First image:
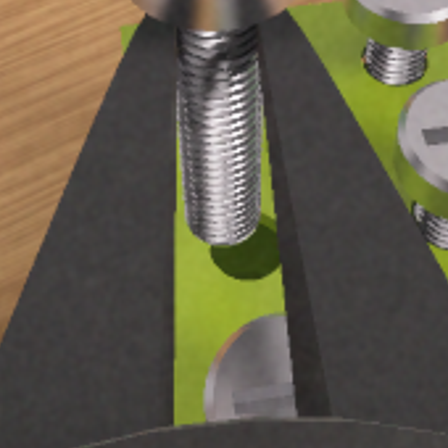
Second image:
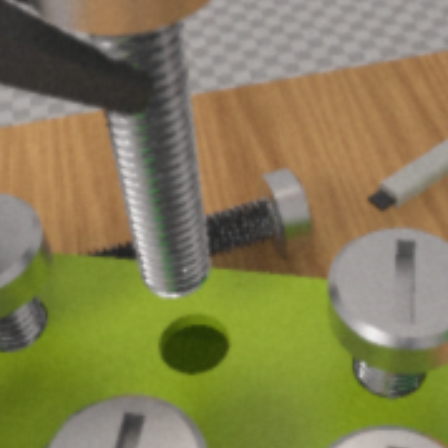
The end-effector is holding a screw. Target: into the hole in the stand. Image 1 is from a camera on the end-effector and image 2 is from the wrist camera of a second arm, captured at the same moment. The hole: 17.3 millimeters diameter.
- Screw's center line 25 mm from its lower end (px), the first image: [220, 142]
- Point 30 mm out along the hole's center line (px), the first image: [249, 168]
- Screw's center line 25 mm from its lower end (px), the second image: [163, 195]

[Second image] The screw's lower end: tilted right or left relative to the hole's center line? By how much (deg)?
1.0° left
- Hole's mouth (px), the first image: [247, 244]
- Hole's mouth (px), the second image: [194, 343]
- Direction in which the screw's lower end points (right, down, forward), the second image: [0.04, 0.64, 0.76]
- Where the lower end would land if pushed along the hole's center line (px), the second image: [185, 321]
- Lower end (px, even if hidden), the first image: [222, 214]
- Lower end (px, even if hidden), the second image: [176, 272]
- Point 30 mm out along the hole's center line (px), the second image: [179, 266]
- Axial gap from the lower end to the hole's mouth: 19.9 mm
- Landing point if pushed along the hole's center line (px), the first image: [223, 262]

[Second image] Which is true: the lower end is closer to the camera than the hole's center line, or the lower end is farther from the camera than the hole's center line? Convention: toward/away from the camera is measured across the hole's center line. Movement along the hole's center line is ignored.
Farther

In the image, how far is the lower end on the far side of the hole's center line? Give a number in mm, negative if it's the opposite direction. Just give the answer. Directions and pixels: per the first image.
-4.3

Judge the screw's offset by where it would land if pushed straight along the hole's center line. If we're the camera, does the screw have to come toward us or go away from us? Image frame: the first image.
away from us
